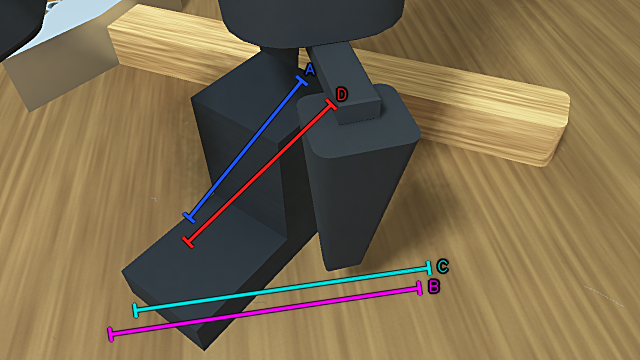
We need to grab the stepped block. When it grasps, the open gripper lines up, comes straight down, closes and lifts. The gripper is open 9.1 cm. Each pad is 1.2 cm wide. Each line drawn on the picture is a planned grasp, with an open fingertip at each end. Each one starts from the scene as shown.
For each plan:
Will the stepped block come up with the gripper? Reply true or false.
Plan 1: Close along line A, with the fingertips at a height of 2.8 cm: true
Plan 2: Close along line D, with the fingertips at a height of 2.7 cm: true
